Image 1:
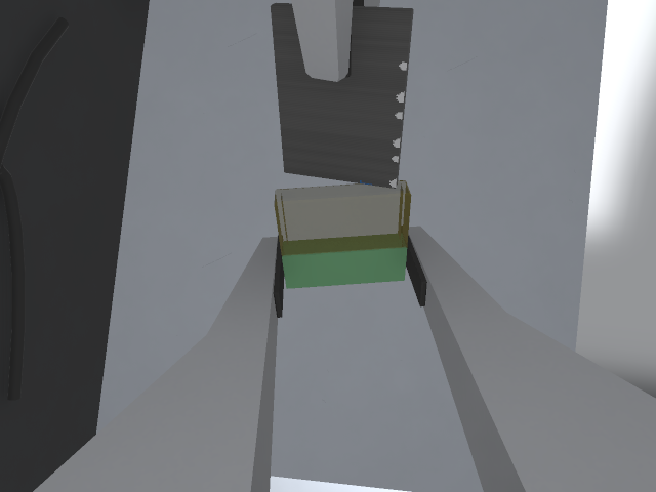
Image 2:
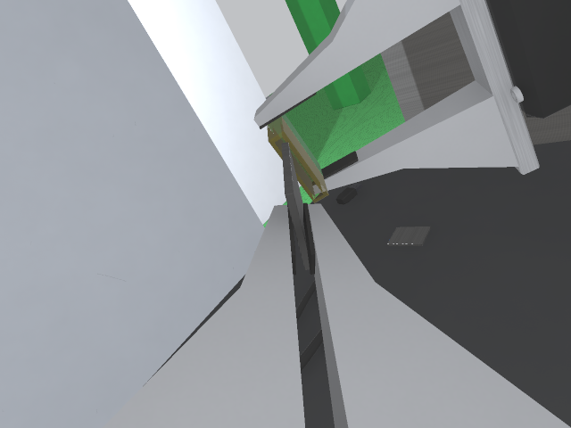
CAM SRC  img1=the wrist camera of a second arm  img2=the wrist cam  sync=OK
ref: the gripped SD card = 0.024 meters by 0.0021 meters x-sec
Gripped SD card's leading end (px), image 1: (339, 178)
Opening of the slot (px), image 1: (341, 190)
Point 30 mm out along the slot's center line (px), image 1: (336, 32)
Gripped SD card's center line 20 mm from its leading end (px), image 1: (339, 80)
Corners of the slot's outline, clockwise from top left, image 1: (281, 191), (400, 182), (403, 190), (280, 198)
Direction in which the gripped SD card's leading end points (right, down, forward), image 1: [0.01, 0.79, 0.61]
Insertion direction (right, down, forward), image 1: [0.05, 0.78, 0.62]
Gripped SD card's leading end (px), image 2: (293, 176)
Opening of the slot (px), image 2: (300, 169)
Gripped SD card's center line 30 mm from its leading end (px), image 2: (299, 229)
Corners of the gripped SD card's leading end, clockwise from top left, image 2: (281, 143), (288, 141), (304, 207), (297, 208)
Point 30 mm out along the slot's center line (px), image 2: (310, 223)
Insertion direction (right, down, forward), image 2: [-0.06, -0.55, 0.83]
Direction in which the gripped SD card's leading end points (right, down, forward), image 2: [-0.03, -0.53, 0.84]
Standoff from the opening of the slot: 0.001 m
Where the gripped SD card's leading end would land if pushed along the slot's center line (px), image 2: (292, 174)
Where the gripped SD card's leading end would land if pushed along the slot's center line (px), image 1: (339, 183)

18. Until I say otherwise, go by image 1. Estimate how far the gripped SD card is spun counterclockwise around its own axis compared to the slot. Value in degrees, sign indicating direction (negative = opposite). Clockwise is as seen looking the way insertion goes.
-20

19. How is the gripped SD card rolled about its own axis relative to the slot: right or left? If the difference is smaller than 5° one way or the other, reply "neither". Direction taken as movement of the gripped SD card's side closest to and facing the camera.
Left

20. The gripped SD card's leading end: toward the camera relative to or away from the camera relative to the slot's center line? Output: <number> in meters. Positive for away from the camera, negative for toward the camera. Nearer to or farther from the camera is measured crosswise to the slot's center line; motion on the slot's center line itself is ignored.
0.003

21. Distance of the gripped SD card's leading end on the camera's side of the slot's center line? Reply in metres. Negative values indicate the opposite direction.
-0.003

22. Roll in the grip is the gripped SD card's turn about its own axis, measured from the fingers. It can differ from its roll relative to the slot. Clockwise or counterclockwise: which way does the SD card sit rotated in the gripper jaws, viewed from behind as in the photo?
Counterclockwise

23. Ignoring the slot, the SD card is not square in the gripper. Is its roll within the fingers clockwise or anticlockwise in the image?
Anticlockwise

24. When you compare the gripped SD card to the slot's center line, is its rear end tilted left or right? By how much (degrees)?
Right, 2°

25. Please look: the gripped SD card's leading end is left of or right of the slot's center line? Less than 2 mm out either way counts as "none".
none

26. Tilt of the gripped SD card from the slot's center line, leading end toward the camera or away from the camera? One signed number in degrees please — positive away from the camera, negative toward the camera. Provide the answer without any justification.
-1
